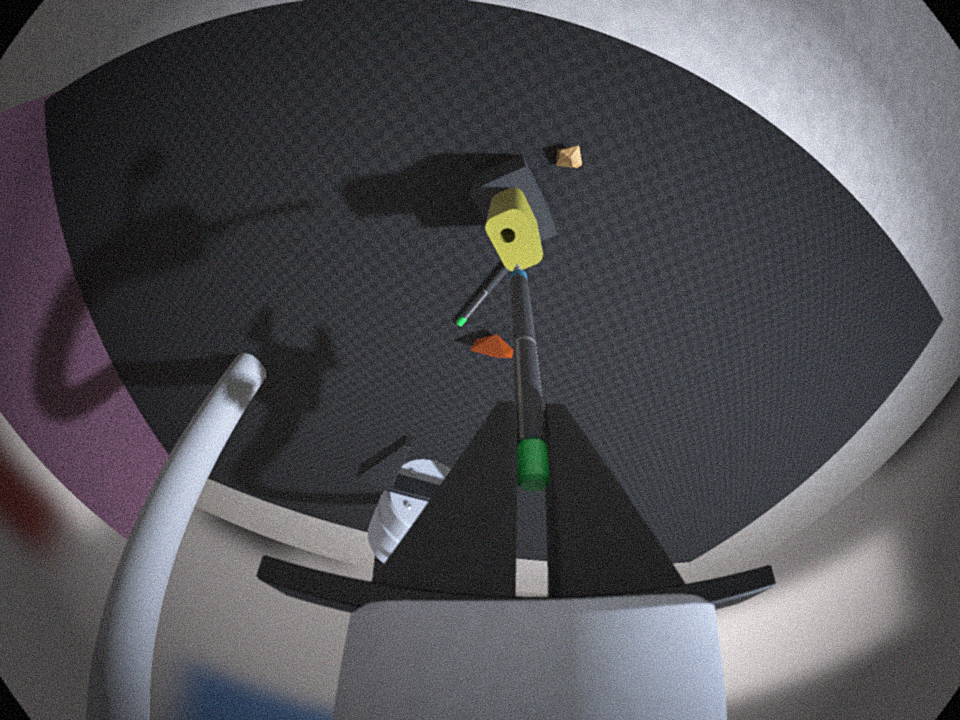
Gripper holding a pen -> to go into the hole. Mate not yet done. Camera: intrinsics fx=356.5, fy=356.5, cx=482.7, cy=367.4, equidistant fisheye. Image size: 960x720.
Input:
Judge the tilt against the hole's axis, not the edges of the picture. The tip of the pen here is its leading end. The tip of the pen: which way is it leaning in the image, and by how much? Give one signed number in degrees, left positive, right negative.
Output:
2°

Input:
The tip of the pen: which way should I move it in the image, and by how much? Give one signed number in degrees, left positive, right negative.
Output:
-2°

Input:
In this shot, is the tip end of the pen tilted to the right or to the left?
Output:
It's tilted to the left.

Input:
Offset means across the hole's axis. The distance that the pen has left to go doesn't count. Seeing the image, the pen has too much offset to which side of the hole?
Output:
The right

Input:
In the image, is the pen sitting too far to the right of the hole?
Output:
Yes

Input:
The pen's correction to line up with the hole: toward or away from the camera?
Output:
Toward

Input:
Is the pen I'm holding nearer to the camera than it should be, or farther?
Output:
It's farther than it should be.
